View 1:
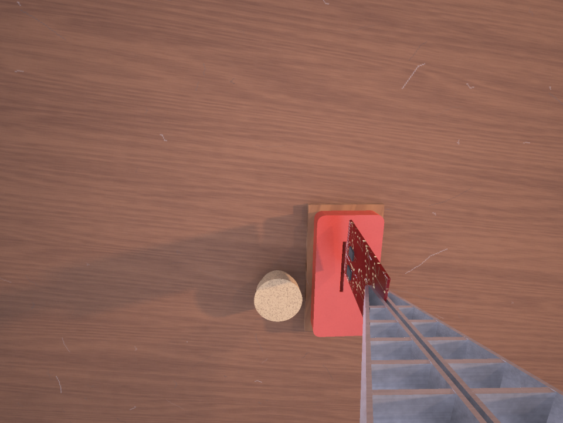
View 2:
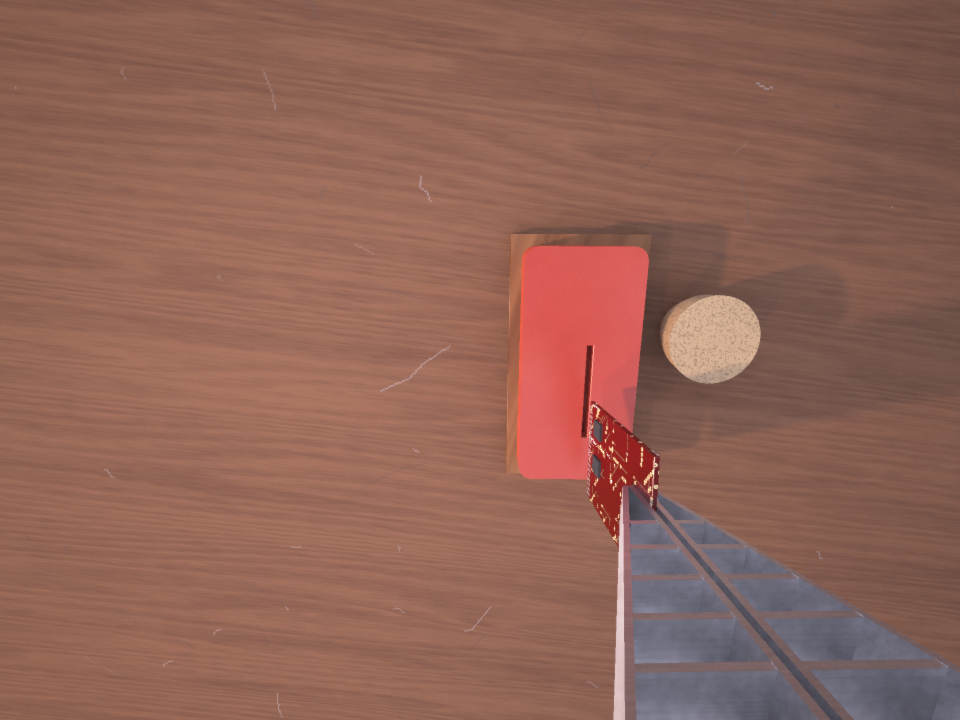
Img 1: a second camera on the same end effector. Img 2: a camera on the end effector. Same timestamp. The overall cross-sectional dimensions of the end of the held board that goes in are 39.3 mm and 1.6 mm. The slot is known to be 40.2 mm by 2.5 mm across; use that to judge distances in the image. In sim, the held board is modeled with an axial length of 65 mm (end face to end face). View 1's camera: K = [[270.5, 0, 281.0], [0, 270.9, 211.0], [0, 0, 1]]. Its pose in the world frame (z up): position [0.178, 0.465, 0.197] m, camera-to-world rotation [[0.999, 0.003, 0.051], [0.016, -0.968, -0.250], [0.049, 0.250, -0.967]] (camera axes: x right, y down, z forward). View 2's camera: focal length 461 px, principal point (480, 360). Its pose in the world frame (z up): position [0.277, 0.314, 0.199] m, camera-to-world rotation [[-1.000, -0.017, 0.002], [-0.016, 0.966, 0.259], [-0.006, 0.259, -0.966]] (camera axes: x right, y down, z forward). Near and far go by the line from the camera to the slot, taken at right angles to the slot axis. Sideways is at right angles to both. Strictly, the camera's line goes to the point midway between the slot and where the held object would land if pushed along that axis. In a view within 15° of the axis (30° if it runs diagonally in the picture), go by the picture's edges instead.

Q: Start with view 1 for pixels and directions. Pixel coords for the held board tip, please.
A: (347, 246)

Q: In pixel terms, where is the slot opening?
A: (342, 267)

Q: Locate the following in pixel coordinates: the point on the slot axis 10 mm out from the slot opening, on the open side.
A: (346, 274)

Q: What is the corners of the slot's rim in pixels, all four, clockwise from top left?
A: (342, 241), (346, 241), (342, 292), (339, 292)

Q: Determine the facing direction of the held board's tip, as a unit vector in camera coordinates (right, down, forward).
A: [-0.02, -0.37, 0.93]

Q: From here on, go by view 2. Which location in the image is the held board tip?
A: (590, 448)

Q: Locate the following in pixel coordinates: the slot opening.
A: (587, 393)

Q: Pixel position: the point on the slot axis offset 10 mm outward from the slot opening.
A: (592, 401)

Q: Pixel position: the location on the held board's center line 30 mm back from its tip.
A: (613, 476)

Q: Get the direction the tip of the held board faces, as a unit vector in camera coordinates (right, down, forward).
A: [-0.02, -0.14, 0.99]

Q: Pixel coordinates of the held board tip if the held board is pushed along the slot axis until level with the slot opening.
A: (585, 438)

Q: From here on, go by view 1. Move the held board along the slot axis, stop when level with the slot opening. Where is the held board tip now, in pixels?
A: (343, 241)

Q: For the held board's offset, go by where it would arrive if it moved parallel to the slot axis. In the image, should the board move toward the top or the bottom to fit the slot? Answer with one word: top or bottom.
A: bottom

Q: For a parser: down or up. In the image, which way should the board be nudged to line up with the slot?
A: down

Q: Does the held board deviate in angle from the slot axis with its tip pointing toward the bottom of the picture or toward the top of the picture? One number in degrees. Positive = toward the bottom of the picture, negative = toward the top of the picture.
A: -7
